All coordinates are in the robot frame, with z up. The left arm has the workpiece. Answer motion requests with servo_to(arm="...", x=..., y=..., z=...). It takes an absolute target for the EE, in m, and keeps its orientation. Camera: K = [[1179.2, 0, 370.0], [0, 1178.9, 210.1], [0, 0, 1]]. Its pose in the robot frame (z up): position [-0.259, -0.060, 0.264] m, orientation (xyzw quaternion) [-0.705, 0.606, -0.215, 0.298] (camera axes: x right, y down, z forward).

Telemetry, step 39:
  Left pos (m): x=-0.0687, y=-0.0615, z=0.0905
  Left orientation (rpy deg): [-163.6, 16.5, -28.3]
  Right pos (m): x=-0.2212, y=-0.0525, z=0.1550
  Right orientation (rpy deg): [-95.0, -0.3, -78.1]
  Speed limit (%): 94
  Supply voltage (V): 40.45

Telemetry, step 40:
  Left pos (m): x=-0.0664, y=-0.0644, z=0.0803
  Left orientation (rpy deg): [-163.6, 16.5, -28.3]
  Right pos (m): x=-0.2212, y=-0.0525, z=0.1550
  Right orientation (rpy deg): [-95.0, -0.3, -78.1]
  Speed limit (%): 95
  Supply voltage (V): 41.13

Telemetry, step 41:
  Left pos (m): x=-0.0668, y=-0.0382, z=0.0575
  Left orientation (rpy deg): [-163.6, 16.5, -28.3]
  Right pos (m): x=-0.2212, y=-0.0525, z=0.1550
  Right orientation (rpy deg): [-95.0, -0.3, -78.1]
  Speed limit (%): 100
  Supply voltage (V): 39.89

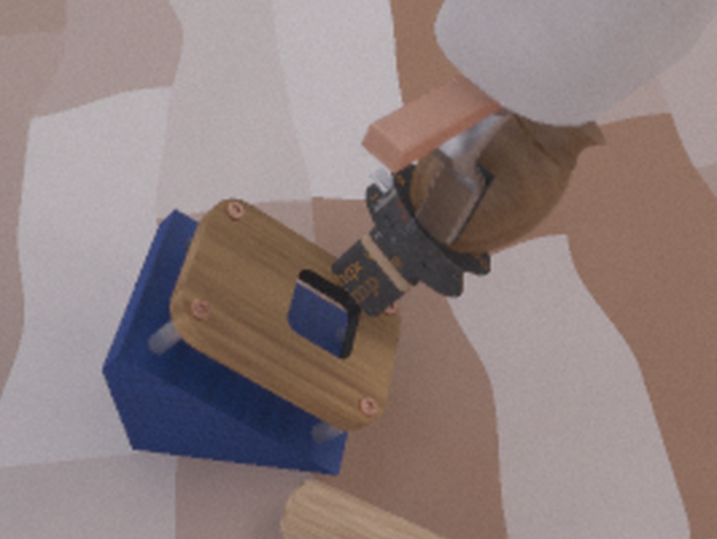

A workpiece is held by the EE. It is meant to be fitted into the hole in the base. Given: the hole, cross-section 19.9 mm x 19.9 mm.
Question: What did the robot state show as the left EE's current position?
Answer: x=-0.0668, y=-0.0382, z=0.0575
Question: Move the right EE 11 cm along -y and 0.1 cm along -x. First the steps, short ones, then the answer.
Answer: Now at x=-0.2212, y=-0.0525, z=0.1550
Move by x=-0.0010, y=-0.1100, z=0.0000
x: -0.2212 - 0.0010 = -0.2222
y: -0.0525 - 0.1100 = -0.1625
z: 0.1550 + 0.0000 = 0.1550
=> servo_to(arm="right", x=-0.2222, y=-0.1625, z=0.1550)
